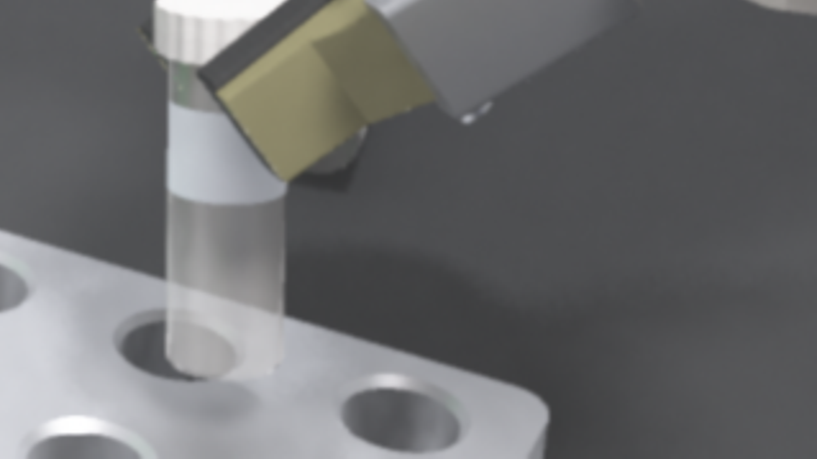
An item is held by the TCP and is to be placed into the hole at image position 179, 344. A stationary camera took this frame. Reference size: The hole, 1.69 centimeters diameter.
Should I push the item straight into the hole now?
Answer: No. Tilt the item's upper end 5° right and 13° towards the camera, pivoting on its lower end. Shift the item 0.007 m left and 0.015 m away from the camera. Then slide it straight in.
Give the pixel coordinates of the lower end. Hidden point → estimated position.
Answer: [224, 363]
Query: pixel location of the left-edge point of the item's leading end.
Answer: [172, 360]
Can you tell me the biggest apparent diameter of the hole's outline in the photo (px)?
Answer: 116
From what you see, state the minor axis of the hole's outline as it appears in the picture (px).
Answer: 62
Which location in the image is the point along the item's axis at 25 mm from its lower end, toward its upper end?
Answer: [226, 190]
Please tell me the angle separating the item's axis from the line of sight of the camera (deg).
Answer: 71
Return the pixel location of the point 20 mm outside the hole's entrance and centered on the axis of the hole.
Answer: [190, 225]
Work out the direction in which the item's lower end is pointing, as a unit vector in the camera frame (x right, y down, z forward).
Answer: [0.01, 0.99, 0.13]
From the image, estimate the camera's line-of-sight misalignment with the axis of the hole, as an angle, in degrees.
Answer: 58
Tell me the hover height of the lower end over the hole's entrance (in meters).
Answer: 0.008
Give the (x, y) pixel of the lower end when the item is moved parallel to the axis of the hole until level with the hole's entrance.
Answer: [219, 408]
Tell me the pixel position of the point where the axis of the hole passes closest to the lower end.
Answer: [183, 299]
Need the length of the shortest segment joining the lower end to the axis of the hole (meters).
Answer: 0.017
